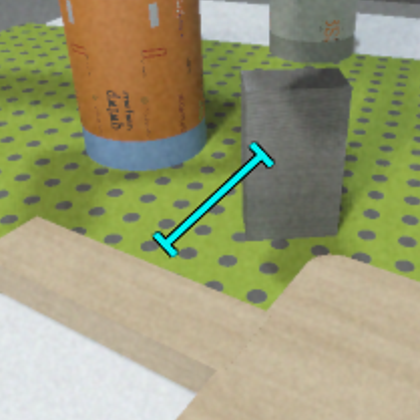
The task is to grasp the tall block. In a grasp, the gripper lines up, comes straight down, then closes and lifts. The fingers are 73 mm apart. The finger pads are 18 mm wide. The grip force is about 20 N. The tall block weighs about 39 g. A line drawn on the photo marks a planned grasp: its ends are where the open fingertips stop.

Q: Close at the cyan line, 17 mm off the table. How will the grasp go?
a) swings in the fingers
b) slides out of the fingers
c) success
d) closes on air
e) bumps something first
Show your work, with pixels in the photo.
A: Open fingertips: (165, 244) and (261, 154)
Way in: clear.
The fingers overlap it by 44 mm from their tips.
They meet a corner or a slope.
That's too steep for friction to hold.
Answer: b
